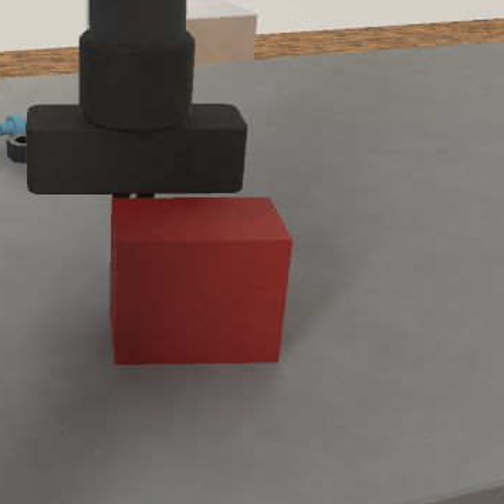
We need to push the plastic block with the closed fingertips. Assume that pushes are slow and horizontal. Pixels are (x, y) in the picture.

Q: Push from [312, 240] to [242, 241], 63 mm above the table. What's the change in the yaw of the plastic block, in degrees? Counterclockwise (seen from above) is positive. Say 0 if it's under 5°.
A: 0
